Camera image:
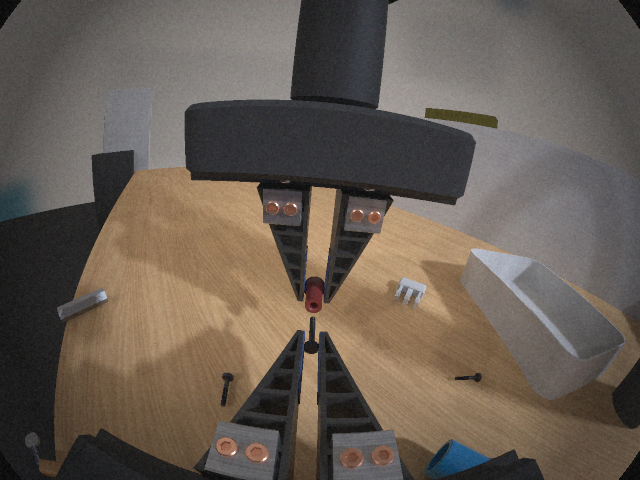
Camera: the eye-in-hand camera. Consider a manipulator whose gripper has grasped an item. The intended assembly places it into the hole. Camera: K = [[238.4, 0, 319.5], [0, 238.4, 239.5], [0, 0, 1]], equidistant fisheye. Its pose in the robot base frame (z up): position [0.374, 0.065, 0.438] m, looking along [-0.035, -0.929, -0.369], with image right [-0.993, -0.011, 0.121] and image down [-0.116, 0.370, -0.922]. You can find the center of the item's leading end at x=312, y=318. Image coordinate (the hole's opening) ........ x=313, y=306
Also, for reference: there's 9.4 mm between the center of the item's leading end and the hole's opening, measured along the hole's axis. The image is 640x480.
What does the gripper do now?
Shift the item 1 mm toward the viewer. Then push it straight in.
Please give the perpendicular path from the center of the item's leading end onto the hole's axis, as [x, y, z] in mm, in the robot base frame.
[0.1, 0.0, 0.7]
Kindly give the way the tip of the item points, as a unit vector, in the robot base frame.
[0.00, -1.00, 0.01]
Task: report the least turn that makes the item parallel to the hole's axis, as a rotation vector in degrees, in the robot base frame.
[0, 0, 0]
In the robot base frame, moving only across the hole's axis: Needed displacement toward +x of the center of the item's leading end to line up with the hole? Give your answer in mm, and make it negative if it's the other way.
0
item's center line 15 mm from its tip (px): x=311, y=338
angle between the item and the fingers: 1°
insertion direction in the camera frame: [0.01, -0.38, 0.93]
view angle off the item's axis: 41°
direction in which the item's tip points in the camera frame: [0.01, -0.38, 0.93]
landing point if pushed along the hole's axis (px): x=313, y=307
